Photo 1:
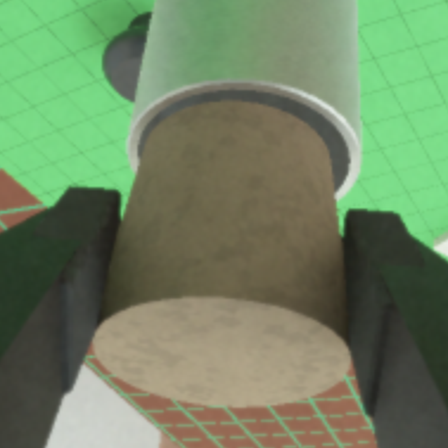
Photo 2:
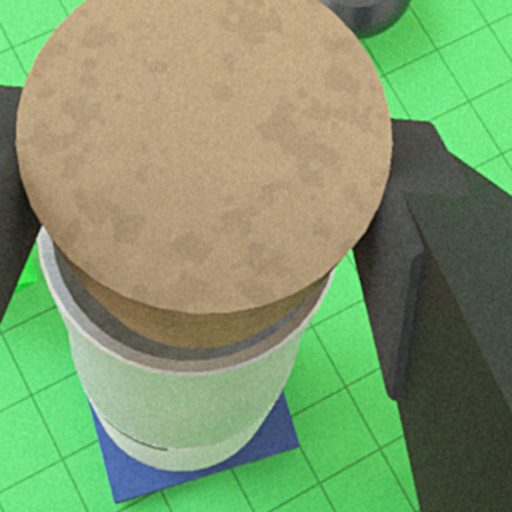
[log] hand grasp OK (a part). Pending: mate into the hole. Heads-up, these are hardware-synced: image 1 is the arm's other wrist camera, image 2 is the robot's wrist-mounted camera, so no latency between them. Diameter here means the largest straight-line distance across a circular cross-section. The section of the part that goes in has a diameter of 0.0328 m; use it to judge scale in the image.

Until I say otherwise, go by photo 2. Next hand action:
Move the part 1.0 mm left and 0.9 mm away from the camera. Then slide it straight in.
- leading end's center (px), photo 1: (236, 164)
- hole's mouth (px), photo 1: (243, 162)
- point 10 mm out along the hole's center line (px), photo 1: (239, 214)
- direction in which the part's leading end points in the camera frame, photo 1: [0.03, -0.86, 0.52]
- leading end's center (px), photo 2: (199, 228)
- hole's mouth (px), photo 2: (191, 224)
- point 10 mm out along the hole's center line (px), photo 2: (192, 199)
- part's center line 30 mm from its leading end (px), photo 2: (206, 141)
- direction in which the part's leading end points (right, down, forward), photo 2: [-0.10, 0.31, 0.95]
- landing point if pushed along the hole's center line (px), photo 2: (199, 231)
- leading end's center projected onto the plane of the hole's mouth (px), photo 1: (237, 158)
